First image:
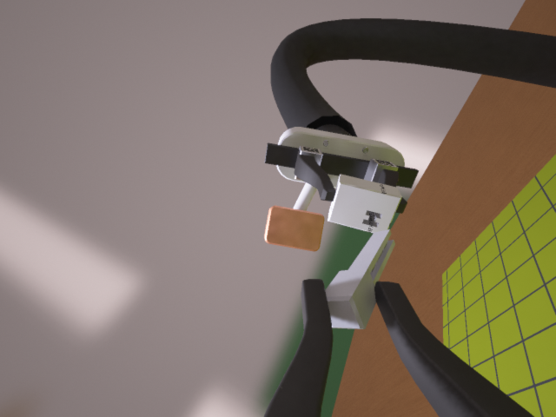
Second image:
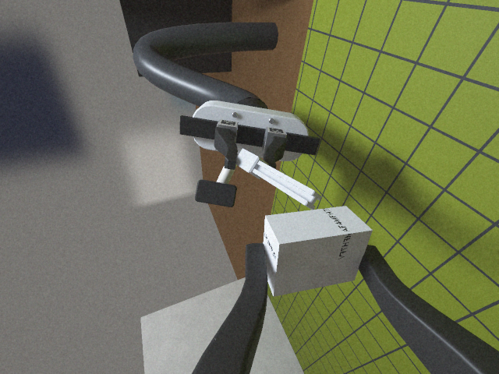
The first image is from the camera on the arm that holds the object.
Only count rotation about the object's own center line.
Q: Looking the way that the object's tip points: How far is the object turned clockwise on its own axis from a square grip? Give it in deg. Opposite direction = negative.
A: -29
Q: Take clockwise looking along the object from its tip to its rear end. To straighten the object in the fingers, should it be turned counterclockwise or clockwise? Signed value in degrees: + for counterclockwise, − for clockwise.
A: +29
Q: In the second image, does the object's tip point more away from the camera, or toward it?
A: Toward
